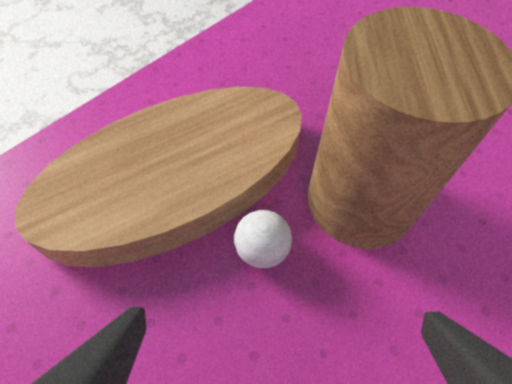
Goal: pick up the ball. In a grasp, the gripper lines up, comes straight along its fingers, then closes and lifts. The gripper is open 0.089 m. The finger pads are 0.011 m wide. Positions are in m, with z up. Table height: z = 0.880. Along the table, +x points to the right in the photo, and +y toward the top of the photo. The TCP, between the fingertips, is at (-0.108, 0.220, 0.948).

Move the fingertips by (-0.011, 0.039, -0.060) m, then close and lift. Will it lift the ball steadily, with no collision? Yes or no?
No

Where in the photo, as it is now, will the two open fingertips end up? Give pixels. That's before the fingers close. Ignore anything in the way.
(164, 268) and (337, 270)

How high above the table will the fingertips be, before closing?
0.008 m
